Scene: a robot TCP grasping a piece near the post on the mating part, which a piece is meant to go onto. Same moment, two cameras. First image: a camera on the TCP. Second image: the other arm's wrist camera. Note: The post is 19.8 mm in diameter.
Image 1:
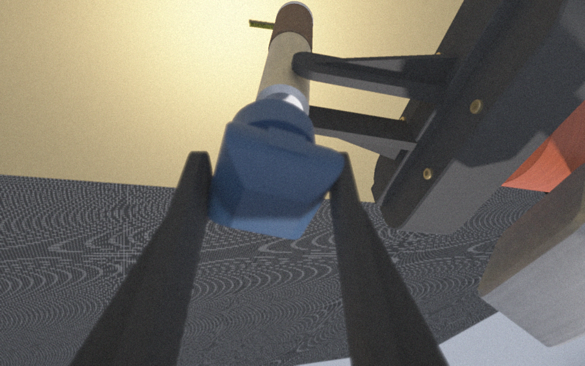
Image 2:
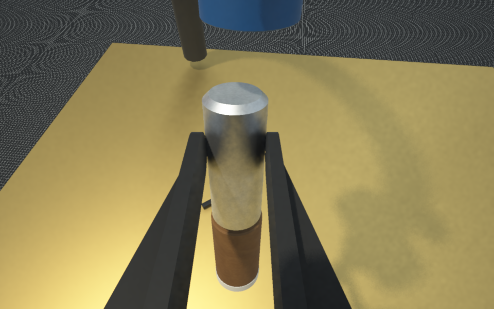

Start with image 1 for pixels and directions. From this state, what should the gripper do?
Tilt the piece's tail end 4.1 degrees to the left, pivoting on its leading end. Move the piece 1.7 mm to the right and 4.1 mm further from the camera. Then slide it straight on.
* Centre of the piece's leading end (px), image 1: [272, 135]
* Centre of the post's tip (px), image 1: [281, 112]
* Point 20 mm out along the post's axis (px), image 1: [276, 146]
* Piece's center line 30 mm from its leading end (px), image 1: [268, 211]
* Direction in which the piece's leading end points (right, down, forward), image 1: [-0.02, -0.70, 0.71]
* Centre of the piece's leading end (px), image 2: [250, 16]
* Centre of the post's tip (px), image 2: [235, 92]
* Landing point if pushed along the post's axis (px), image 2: [248, 90]
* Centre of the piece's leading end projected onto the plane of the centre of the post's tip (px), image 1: [278, 101]
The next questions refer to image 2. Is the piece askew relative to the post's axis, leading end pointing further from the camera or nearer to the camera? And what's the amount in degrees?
Further, 4.1 degrees
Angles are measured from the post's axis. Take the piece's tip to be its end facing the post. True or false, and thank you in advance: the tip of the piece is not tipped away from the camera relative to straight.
False
